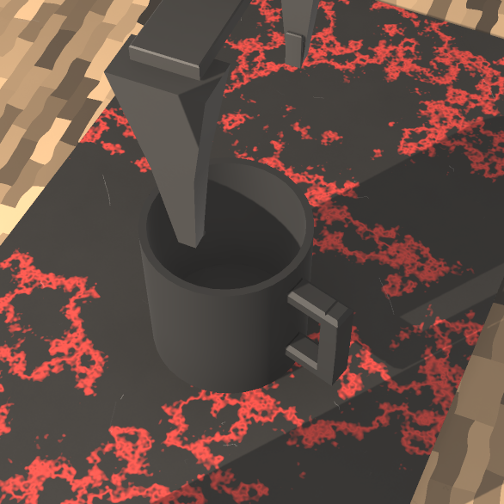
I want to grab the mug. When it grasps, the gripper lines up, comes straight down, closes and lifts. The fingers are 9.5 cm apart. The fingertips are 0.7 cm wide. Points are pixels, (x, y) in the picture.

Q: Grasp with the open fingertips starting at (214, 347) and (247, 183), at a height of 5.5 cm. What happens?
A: It's held firmly, and lifts cleanly.
